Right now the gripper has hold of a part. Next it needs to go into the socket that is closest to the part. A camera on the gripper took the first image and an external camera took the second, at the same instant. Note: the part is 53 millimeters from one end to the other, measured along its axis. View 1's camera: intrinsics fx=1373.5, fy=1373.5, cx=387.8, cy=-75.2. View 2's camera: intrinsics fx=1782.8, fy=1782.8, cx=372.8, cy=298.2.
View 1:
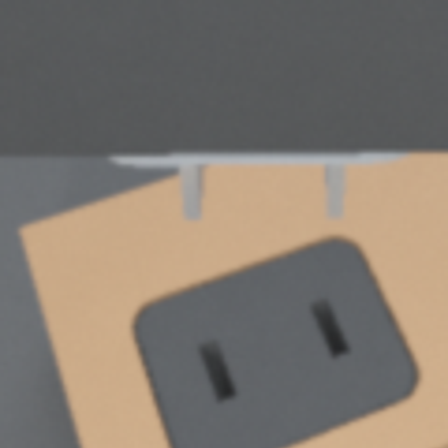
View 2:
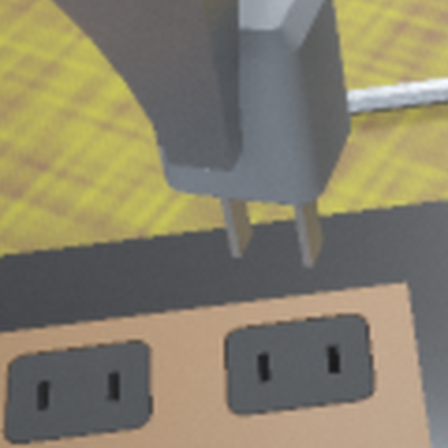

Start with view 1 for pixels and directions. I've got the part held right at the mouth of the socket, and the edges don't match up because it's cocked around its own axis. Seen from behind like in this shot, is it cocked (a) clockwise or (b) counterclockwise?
a
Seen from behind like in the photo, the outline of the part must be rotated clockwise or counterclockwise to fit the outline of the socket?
counterclockwise
